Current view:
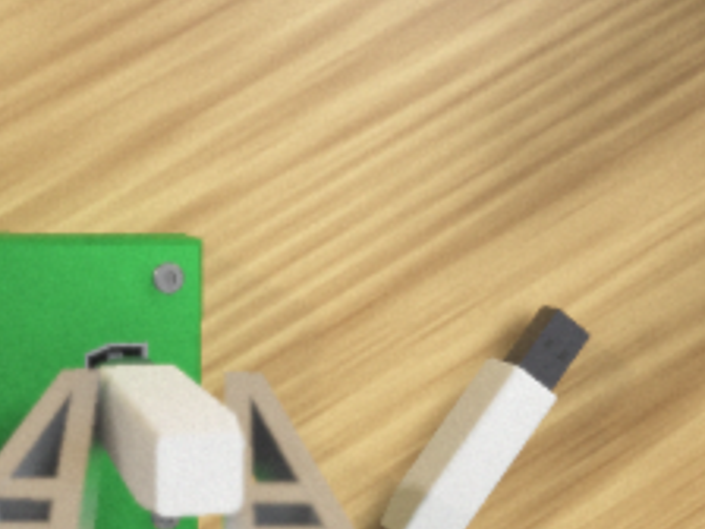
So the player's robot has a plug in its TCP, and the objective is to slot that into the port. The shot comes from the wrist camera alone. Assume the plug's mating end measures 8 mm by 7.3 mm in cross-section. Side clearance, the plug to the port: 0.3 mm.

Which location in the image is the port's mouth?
(116, 376)

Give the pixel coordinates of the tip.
(120, 385)

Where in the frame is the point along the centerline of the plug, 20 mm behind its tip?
(148, 416)

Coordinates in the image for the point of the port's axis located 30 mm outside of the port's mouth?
(156, 423)

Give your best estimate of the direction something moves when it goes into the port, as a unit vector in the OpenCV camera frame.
[-0.25, -0.22, 0.94]

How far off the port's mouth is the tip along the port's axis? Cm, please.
Can't tell exactly from nearly end-on: about 0.00 to 0.90 cm. A side view would settle it.

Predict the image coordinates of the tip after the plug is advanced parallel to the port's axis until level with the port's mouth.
(114, 378)

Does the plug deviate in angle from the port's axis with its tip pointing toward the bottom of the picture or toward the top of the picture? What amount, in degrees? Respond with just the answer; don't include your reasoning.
0°
